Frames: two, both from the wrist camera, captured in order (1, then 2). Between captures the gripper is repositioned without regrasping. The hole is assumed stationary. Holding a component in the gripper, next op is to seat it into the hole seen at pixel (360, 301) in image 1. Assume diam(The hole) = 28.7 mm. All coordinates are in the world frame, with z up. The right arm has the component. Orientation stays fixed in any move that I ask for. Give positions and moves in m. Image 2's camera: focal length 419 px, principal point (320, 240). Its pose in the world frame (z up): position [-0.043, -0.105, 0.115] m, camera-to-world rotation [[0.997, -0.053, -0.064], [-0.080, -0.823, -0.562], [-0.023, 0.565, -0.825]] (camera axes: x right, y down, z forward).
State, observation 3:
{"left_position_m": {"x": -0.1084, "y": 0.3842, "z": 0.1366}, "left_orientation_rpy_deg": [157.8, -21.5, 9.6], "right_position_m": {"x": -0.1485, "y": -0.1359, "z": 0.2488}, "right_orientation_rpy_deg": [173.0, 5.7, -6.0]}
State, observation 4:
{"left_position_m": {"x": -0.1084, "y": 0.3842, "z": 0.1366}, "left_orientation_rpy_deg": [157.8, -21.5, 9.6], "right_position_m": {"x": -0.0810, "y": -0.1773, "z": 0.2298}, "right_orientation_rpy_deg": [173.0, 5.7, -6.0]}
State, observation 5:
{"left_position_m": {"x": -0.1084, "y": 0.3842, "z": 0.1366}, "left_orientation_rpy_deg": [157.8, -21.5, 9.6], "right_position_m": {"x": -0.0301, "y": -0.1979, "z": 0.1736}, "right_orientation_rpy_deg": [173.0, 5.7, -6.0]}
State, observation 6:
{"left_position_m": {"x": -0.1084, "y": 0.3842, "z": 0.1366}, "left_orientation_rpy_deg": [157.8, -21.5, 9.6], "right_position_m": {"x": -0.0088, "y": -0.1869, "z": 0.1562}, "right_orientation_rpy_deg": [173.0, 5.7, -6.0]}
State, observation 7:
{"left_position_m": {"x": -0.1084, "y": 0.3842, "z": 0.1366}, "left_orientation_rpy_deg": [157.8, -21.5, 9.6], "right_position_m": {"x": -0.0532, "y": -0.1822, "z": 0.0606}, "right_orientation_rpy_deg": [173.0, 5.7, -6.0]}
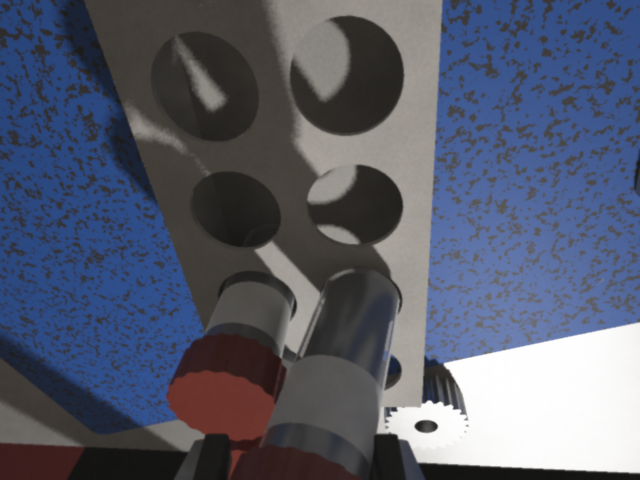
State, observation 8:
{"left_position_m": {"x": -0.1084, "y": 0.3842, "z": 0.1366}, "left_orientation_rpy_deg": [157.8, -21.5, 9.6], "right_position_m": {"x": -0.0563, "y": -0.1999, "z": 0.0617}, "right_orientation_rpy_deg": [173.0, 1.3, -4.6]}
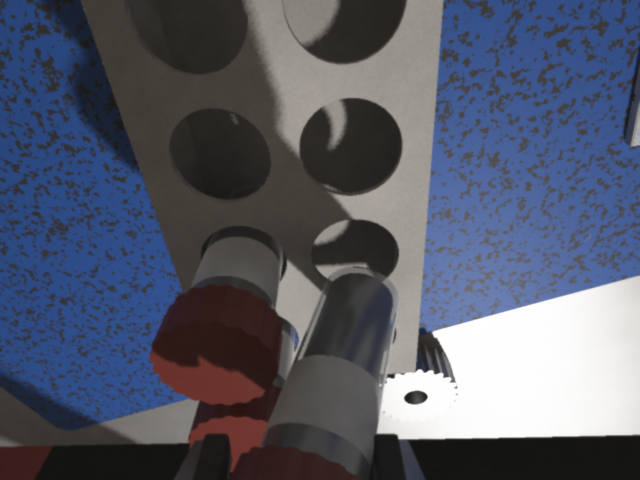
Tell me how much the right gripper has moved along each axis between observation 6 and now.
{"x": -0.0475, "y": -0.0130, "z": -0.0945}
